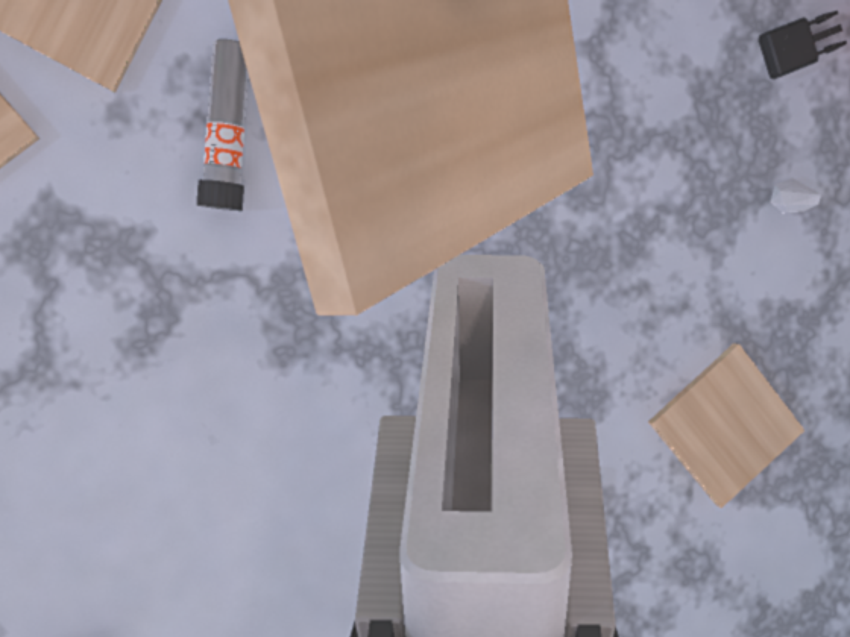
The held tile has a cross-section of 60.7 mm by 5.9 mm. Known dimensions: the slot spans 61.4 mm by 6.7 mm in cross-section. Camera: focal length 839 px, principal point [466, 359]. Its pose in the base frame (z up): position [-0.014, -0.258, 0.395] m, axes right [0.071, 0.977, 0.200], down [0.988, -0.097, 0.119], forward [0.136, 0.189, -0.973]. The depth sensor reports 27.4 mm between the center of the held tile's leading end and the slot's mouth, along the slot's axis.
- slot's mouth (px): [472, 372]
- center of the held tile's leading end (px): [480, 233]
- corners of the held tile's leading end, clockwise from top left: [317, 315], [561, 179], [593, 176], [356, 316]
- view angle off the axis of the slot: 54°
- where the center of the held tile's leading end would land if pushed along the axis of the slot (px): [479, 393]
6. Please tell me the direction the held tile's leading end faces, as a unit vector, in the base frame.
[0.96, 0.17, -0.20]
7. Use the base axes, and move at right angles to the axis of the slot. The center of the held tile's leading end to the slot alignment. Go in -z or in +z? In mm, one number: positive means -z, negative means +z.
5
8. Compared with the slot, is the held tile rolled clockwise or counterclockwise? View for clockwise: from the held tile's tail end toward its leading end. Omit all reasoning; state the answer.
clockwise
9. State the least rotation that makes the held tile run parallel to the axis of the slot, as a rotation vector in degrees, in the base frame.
[-4, 15, -7]
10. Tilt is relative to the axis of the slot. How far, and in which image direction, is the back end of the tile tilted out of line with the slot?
11° to the left
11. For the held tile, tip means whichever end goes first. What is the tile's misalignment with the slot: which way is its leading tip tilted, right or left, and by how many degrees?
Right, 11 degrees
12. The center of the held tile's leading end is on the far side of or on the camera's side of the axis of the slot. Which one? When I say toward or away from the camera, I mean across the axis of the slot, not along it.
camera's side
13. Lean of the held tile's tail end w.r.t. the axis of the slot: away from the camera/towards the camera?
away
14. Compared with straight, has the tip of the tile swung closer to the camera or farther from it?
closer
